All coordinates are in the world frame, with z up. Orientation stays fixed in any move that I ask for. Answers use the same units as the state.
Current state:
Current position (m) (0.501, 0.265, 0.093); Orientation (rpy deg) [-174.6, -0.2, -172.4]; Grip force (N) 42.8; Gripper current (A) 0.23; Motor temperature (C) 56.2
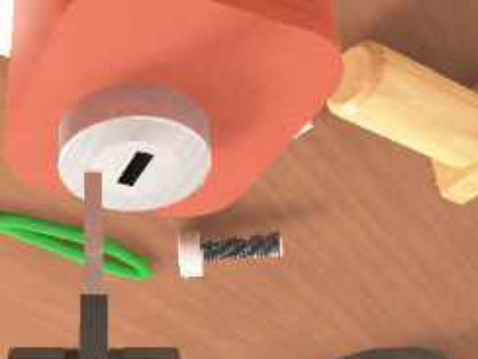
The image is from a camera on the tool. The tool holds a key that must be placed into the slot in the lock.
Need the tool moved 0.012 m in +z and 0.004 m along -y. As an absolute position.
(0.501, 0.261, 0.105)

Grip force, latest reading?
42.8 N

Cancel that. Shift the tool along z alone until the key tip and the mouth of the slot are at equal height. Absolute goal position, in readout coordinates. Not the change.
(0.501, 0.265, 0.089)
